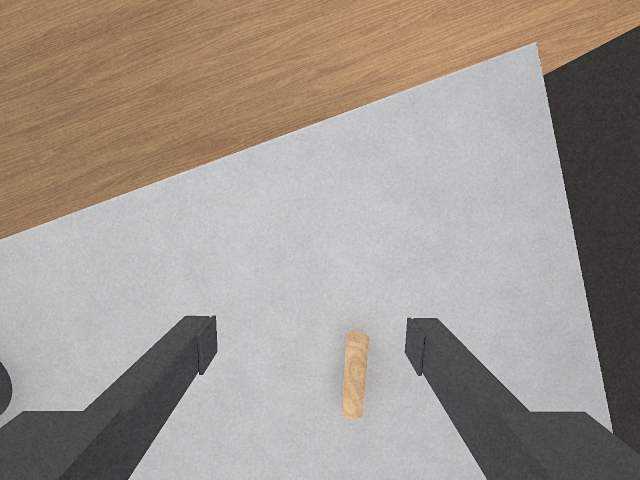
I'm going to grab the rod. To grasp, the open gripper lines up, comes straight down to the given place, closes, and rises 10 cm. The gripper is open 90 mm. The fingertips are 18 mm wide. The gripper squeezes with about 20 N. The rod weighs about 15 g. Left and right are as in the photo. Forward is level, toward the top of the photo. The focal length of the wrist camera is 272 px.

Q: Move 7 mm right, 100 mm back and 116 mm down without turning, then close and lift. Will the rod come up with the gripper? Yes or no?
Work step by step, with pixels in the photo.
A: Open fingertips: [274, 370] and [367, 370]
Their height above the table: 6 mm
Way in: clear.
The fingers overlap it by 15 mm from their tips.
Width at the pads: 20 mm
Once gripped, the pads press on it head-on.
Weight: about 15 g
Center of mass: [355, 374], 2 mm horizontally from the middle of where it's gripped
The pads can hold that.
Answer: Yes

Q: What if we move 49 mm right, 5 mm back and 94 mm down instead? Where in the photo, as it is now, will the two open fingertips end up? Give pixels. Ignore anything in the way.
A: [318, 280] and [426, 281]

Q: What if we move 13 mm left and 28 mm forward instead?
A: [185, 277] and [381, 279]
